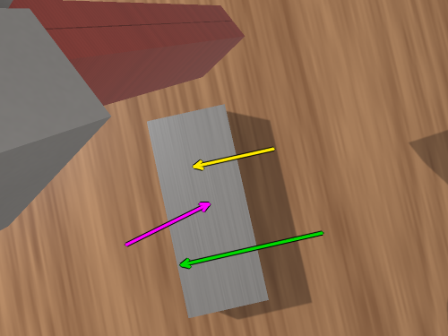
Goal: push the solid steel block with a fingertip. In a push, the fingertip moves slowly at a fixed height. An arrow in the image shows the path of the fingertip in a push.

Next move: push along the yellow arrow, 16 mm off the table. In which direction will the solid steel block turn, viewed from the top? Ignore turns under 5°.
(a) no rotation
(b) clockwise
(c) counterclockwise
c
